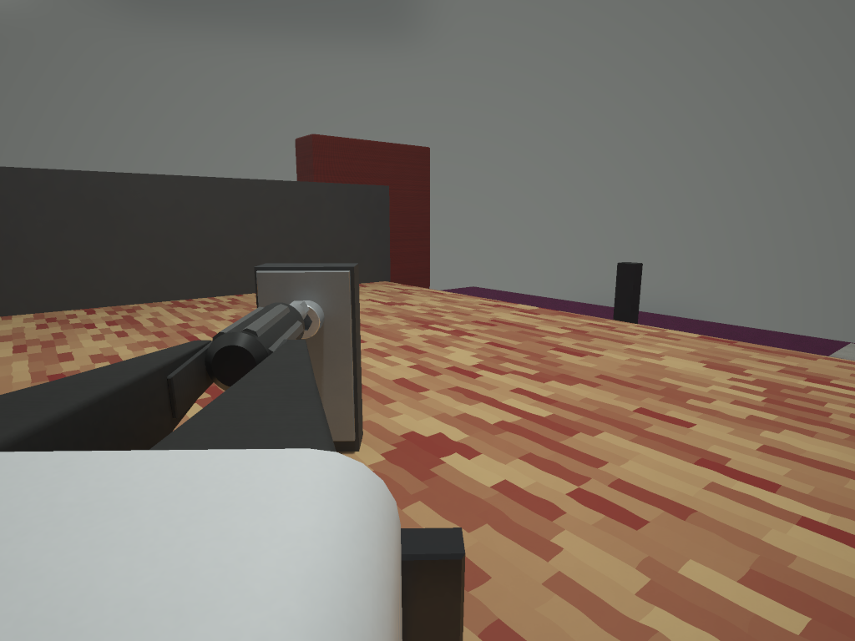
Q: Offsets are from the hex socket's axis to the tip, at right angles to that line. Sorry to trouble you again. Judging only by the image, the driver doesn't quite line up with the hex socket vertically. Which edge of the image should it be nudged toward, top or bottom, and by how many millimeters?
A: Bottom, 6.6 mm
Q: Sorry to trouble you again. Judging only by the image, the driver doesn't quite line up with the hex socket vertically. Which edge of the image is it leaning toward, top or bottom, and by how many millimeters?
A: Top, 6.6 mm
